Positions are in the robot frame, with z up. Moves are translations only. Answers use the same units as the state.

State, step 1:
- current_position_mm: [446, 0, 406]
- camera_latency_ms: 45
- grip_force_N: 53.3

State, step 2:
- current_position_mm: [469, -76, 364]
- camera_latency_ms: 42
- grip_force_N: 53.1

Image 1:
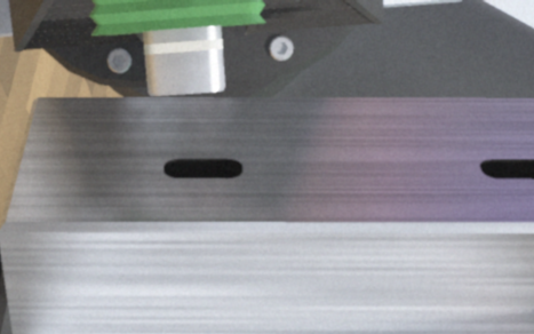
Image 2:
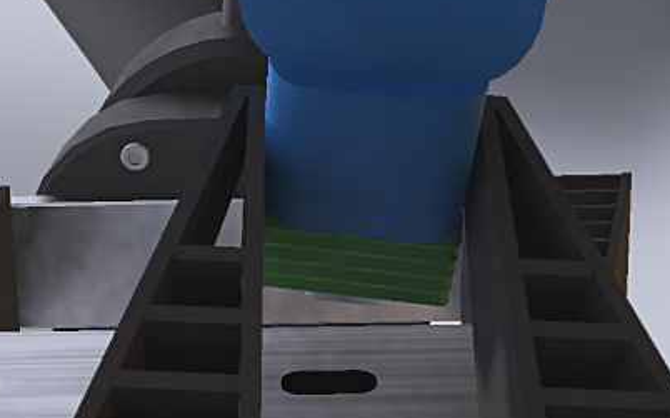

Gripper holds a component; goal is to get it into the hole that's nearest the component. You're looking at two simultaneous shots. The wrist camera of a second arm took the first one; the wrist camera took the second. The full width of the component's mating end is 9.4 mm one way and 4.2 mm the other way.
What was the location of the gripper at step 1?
[446, 0, 406]
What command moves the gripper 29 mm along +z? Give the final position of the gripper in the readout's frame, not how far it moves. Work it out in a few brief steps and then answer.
Now at [469, -76, 364]
Move by [0, 0, 29]
x: 469 + 0 = 469
y: -76 + 0 = -76
z: 364 + 29 = 393
So: [469, -76, 393]
